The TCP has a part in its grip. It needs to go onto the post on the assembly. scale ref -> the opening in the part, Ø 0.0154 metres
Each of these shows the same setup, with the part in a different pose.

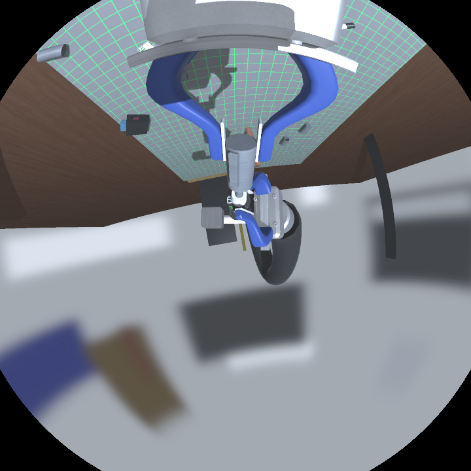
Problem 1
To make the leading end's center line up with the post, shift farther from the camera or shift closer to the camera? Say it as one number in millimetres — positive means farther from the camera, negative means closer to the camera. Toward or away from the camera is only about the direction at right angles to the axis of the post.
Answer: 0.0
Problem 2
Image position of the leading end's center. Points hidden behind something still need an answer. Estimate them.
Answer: [240, 183]
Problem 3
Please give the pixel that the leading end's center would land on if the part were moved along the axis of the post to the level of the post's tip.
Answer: [239, 189]

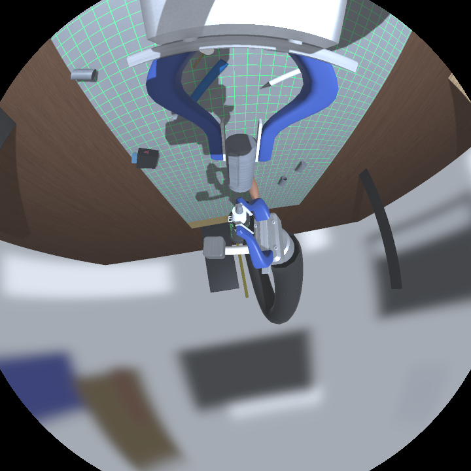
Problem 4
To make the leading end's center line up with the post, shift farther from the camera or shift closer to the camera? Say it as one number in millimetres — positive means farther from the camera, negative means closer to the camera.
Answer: 0.0
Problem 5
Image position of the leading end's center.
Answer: [240, 183]
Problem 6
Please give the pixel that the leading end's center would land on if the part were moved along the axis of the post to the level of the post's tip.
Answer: [239, 205]

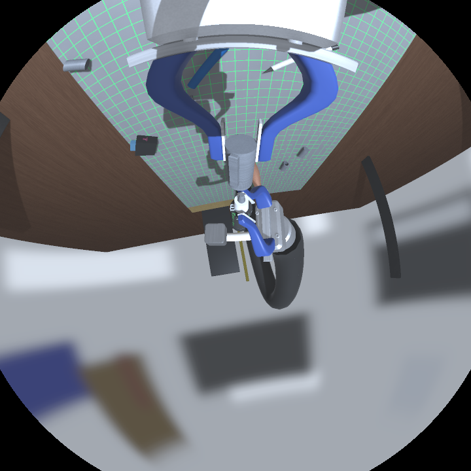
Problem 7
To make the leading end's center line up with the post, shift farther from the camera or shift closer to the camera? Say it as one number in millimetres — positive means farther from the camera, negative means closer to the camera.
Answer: 2.1
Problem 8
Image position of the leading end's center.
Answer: [240, 180]
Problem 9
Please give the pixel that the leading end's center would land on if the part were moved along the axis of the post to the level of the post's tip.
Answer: [239, 196]

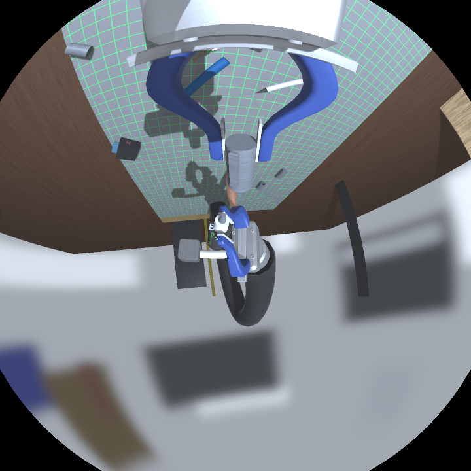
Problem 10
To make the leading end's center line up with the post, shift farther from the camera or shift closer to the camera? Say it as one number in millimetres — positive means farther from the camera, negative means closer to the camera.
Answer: -11.1
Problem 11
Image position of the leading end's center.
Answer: [240, 183]
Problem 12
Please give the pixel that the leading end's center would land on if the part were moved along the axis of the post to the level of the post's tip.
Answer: [232, 206]

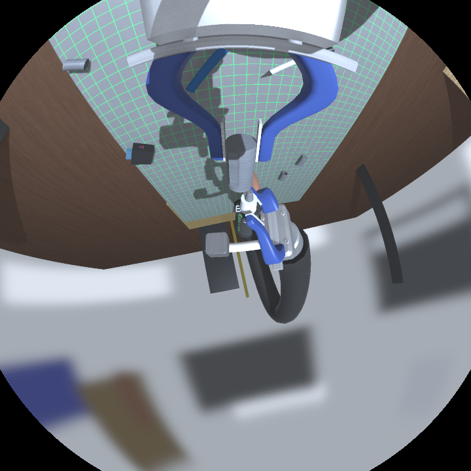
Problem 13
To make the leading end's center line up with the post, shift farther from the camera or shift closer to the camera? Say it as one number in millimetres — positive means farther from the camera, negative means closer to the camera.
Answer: -1.2
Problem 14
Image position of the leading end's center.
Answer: [240, 183]
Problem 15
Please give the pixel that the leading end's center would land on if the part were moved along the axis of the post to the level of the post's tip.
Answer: [239, 189]

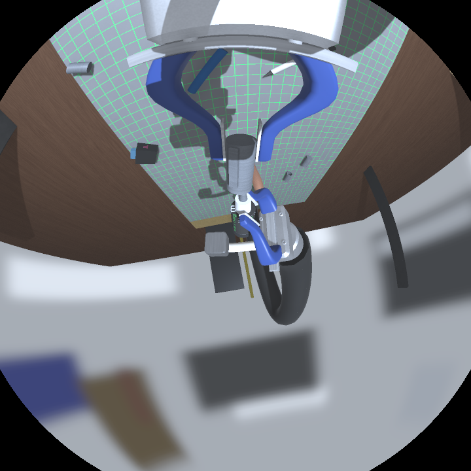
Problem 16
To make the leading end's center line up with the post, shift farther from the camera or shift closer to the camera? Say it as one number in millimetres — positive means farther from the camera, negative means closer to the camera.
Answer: 2.2
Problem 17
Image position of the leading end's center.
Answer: [239, 186]
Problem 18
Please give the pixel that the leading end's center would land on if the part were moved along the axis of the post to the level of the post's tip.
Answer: [239, 193]

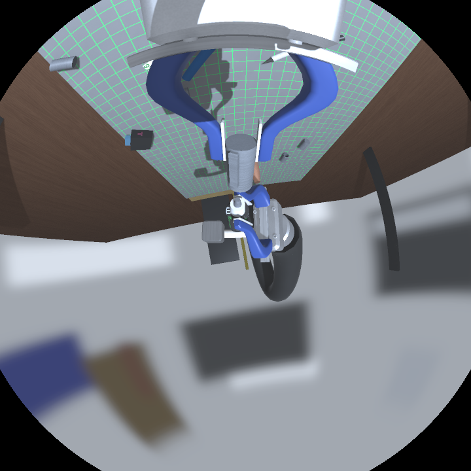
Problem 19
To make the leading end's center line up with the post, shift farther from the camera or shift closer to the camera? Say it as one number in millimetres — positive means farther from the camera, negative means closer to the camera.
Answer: -3.9
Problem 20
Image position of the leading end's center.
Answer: [240, 183]
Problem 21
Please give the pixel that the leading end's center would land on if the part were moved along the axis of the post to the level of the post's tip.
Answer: [239, 195]

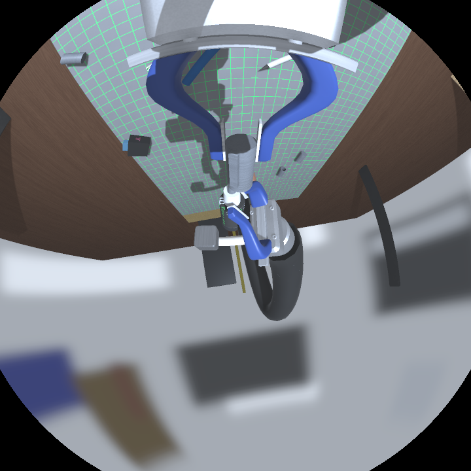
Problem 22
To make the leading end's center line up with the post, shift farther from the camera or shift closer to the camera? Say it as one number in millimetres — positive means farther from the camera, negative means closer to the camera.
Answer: 1.0
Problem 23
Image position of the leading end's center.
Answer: [240, 183]
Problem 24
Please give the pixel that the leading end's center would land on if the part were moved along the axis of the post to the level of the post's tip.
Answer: [239, 184]
